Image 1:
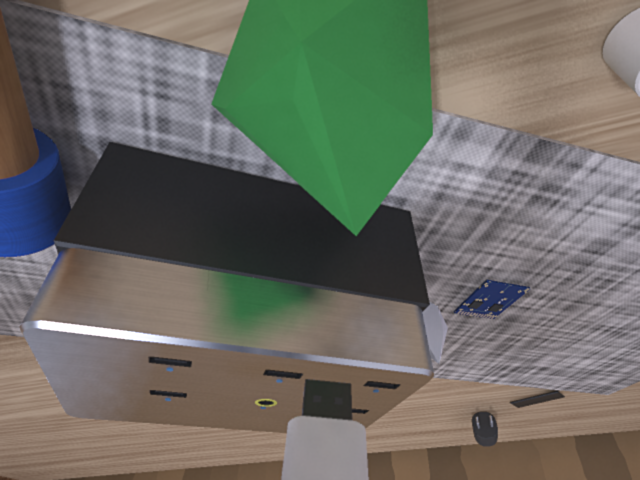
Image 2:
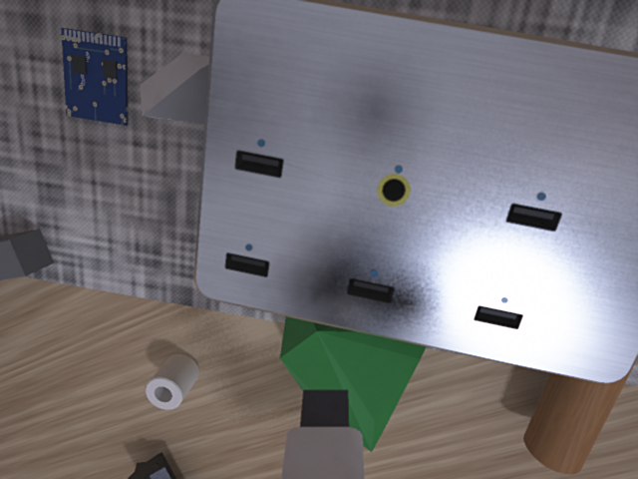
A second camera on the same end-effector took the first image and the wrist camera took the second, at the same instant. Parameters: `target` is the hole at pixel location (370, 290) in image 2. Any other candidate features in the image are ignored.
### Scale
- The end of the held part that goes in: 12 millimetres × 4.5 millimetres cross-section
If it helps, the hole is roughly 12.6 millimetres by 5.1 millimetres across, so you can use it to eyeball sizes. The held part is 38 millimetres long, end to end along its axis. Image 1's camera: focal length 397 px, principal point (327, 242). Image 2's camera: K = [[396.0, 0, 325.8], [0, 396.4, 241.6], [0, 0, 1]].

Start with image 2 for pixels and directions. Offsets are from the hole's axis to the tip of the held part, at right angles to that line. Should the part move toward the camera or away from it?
toward

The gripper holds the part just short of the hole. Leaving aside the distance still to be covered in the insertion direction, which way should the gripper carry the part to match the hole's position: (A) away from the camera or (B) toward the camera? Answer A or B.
B

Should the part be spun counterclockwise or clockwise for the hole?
Clockwise

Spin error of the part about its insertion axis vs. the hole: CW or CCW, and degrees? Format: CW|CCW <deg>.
CCW 12

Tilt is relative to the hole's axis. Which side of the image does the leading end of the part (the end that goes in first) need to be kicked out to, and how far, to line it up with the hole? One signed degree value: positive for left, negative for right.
-6°

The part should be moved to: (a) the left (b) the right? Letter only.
b

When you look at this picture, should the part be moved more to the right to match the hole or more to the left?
right

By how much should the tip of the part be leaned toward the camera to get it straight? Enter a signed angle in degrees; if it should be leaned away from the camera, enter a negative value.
-15°

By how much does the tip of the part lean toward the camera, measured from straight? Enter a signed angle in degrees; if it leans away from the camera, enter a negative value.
15°
